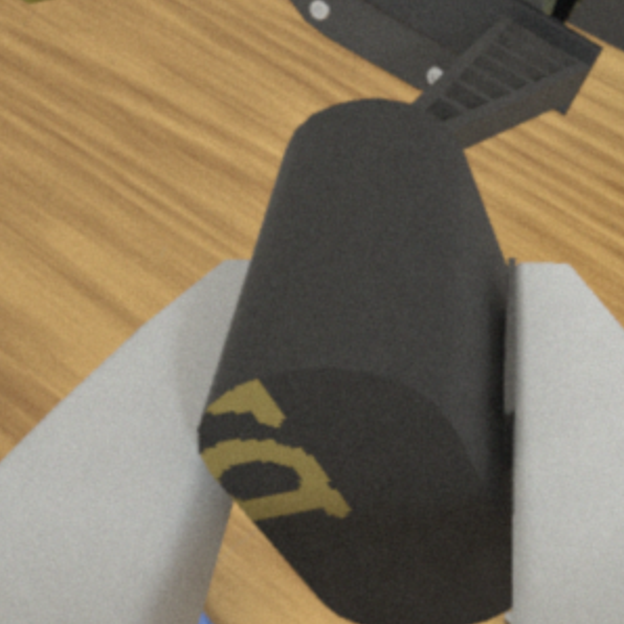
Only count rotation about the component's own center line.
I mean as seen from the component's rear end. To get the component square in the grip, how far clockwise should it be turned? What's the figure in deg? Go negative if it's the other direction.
16
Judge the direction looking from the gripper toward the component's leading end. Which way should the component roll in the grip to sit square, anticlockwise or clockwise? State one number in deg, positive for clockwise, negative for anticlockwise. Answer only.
16
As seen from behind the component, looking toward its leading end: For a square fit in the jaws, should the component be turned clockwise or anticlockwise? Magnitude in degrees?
clockwise, 16°
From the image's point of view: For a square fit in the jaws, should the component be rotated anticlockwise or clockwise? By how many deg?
clockwise, 16°
